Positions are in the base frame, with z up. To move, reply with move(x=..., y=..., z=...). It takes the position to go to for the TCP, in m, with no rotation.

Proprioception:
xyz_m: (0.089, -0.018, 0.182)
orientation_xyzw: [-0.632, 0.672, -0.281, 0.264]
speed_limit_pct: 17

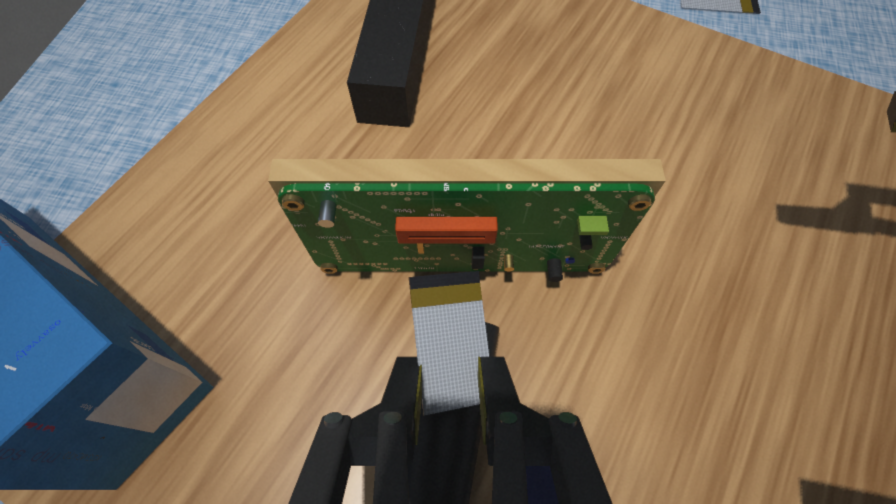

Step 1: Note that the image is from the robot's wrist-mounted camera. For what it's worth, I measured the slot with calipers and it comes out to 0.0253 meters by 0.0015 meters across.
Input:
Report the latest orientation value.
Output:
[-0.632, 0.672, -0.281, 0.264]

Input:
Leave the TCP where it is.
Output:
move(x=0.089, y=-0.018, z=0.182)
